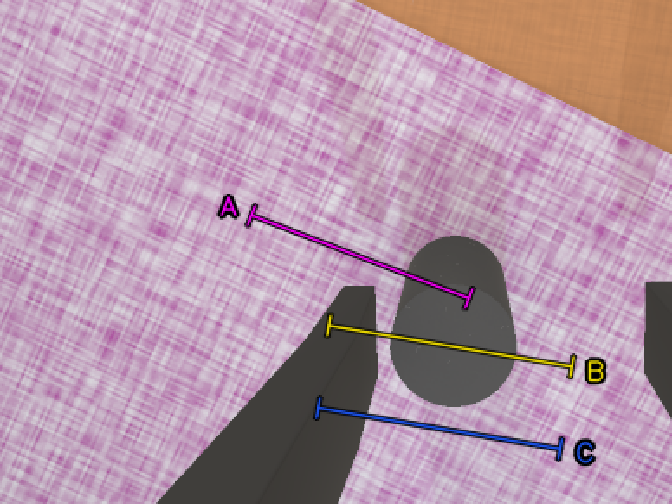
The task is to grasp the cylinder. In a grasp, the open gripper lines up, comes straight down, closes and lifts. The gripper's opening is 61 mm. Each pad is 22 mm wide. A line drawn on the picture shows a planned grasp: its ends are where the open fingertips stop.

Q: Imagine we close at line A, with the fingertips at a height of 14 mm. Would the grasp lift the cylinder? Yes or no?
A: No
